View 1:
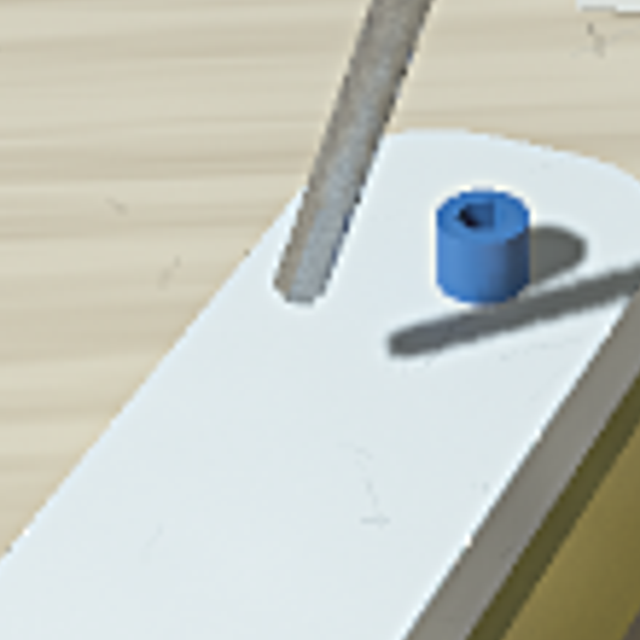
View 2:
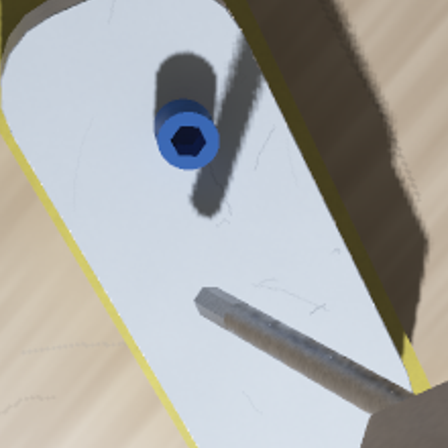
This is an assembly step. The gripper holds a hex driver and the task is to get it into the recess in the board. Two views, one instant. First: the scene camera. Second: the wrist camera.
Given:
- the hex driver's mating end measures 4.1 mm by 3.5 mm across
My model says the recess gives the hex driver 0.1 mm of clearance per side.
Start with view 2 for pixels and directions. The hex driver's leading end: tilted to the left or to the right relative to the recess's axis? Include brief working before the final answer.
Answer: Leading end at [208, 300]
30 mm back along its center line: [313, 360]
If it were straight, that would be at [239, 405]
The difference has a component of 84.0 px to the right
At about 9.21 px/mm, that's 84.0 / 9.21 = 9.1 mm
Its tail end leans asin(9.1 / 30) = 18° that way, so its leading end points to the left
Final answer: Left
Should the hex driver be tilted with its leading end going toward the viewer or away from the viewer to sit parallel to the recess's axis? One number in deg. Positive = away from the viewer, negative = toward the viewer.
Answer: -4
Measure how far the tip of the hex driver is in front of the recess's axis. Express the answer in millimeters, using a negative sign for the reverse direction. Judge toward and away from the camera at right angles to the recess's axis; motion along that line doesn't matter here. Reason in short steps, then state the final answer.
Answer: View 2: leading end at [208, 300], recess at [188, 141]
View 1: leading end at [298, 290], recess at [482, 216]
Let g be the gap along the axis, d the offset away from view 2's camera, and s the offset to the right in view 2
s ≈ -3.8 mm
In view 2 it looks 19.7 mm out along the axis: 0.31 g + 0.95 d + 0.03 s = 19.7
In view 1 it looks -5.4 mm out along the axis: 0.82 g - 0.48 d - 0.31 s = -5.4
Solving: g = 3.5 mm, d = 19.7 mm
Final answer: -19.7
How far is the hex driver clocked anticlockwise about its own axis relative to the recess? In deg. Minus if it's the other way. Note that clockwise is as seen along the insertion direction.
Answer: -3
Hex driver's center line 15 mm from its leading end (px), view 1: [350, 143]
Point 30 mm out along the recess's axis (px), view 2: [218, 224]
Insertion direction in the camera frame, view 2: [-0.33, -0.41, 0.85]
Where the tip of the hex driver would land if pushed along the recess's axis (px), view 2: [204, 290]
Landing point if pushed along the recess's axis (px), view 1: [299, 327]
